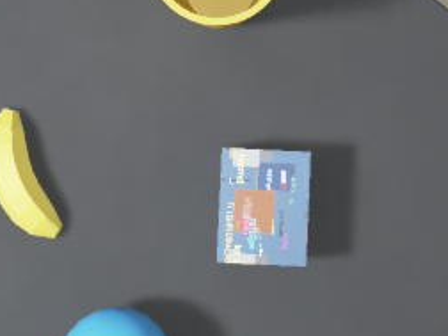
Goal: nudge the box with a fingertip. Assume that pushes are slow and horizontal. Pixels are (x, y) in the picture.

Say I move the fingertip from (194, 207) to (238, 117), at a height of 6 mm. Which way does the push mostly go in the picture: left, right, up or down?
up

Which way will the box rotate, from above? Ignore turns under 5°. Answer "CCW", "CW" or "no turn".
CW
